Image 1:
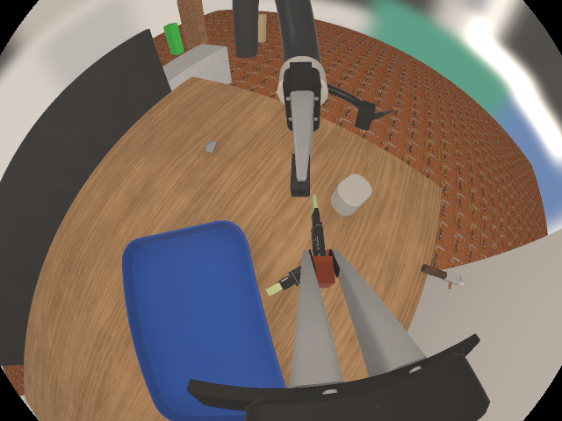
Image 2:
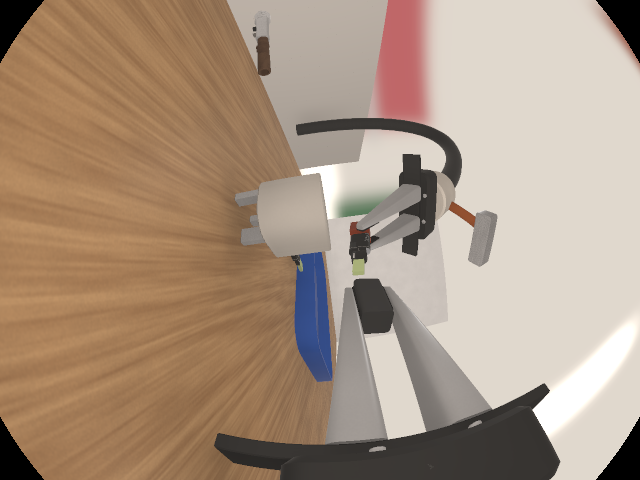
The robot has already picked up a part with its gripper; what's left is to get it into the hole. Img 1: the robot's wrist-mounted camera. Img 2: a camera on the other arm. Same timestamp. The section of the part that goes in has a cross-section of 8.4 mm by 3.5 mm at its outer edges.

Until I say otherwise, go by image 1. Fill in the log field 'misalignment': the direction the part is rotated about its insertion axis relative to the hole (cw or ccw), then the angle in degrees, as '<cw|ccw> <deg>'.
cw 12
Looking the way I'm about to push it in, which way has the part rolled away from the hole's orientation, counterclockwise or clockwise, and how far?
Clockwise, 12°.
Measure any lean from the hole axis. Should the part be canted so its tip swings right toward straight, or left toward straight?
Right
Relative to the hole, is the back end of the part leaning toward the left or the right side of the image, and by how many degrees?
Toward the right side, 6 degrees
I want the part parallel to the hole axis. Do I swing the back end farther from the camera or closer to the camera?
farther
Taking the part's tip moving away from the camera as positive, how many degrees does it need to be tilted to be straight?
-10°
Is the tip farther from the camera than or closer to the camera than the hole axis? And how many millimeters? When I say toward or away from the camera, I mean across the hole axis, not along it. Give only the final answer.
6.3 mm farther
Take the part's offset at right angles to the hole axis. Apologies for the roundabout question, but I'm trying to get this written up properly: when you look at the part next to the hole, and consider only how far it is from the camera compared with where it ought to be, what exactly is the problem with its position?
It's too far from the camera
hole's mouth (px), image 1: [300, 192]
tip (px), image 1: [313, 197]
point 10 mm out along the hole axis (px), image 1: [300, 202]
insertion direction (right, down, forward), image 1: [0.07, -0.93, 0.37]
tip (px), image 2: [358, 273]
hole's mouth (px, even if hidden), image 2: [365, 288]
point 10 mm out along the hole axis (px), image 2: [363, 281]
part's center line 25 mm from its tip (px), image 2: [359, 255]
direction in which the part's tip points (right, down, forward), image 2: [-0.18, 0.43, -0.88]
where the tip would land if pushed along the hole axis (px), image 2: [358, 274]
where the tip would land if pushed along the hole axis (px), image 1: [313, 196]
